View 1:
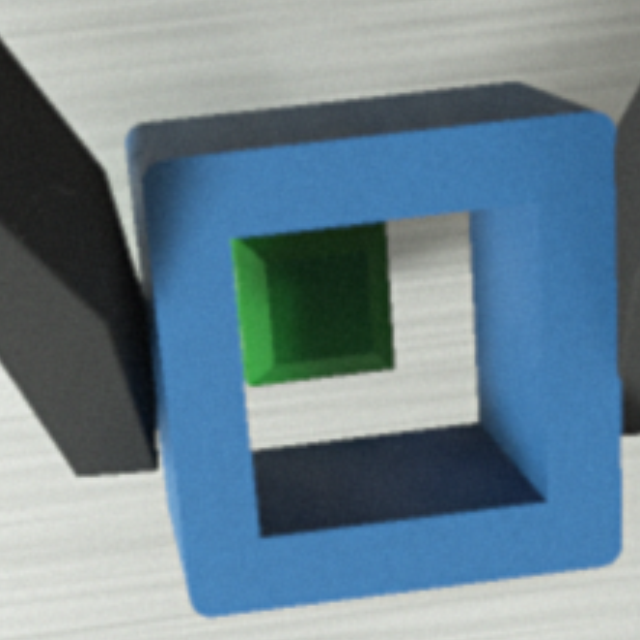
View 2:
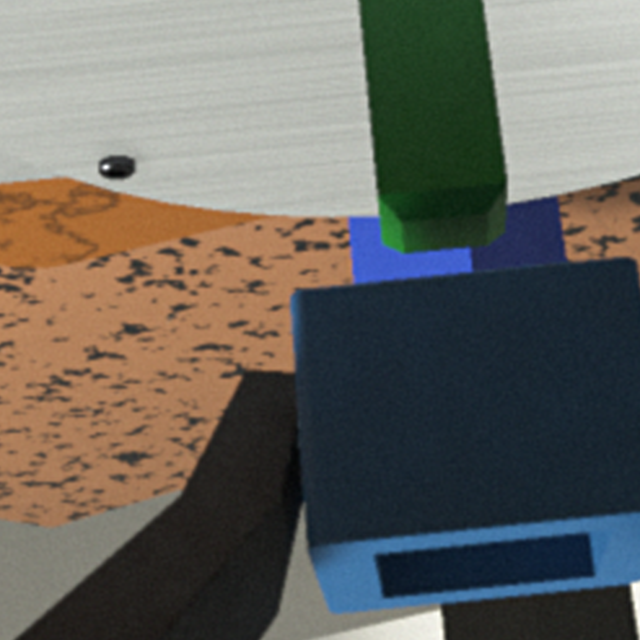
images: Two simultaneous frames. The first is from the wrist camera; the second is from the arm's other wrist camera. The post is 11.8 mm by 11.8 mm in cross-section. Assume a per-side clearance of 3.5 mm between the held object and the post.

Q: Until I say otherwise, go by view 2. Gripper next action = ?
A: It's lined up and straight, so push it straight on.
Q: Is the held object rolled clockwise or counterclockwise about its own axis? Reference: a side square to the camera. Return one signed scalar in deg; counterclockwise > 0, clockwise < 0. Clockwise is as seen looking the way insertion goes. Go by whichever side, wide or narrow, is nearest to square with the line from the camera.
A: -2
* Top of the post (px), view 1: [319, 308]
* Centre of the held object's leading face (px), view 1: [344, 309]
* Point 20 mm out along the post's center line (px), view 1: [361, 367]
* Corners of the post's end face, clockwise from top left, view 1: [264, 262], [366, 251], [373, 353], [274, 365]
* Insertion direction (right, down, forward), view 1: [-0.12, -0.40, 0.91]
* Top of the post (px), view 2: [445, 234]
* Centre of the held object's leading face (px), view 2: [463, 328]
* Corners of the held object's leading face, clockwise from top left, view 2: [287, 288], [638, 253], [610, 362], [314, 392]
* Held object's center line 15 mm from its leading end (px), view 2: [483, 498]
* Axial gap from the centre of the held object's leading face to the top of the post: 10 mm
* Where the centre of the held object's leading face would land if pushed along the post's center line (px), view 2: [451, 226]
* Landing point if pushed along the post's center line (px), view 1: [324, 284]
